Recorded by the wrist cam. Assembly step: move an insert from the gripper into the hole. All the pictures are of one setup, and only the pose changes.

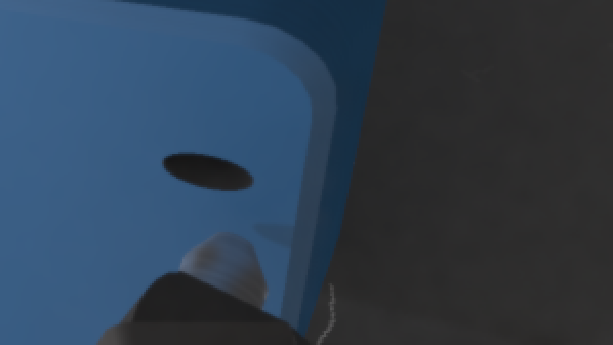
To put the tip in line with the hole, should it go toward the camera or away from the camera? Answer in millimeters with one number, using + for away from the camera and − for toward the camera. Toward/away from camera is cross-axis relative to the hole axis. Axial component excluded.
-6.1
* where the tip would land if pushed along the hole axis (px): (241, 225)

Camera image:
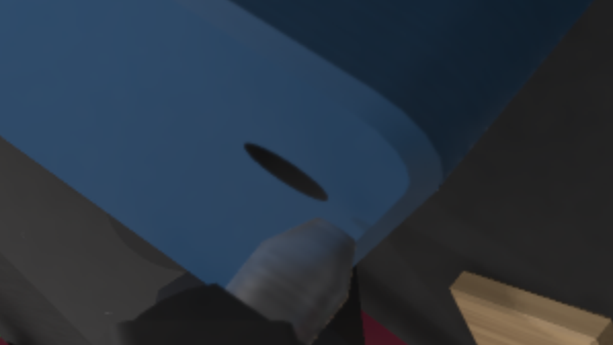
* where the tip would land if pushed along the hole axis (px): (349, 214)

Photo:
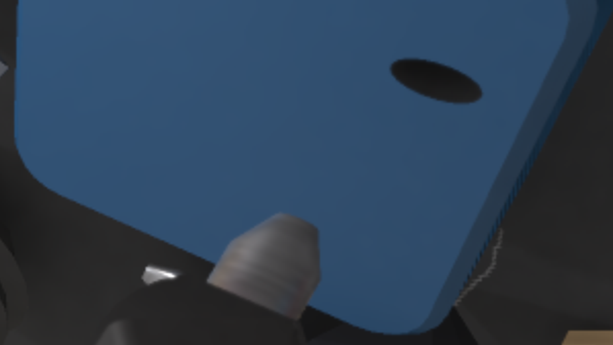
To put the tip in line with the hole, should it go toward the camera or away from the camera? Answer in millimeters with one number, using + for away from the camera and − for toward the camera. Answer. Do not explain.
-0.2
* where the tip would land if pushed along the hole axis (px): (402, 67)

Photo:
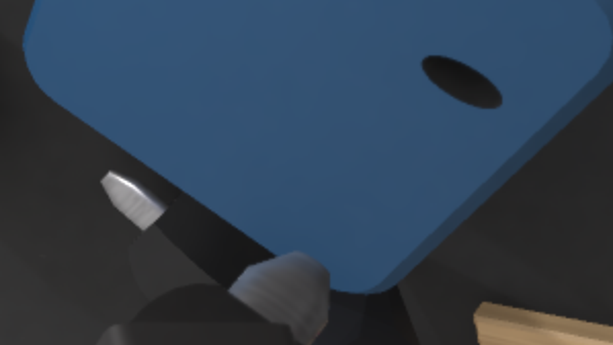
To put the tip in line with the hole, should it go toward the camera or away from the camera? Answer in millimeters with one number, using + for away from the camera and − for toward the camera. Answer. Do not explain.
0.0
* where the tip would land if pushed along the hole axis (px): (461, 82)
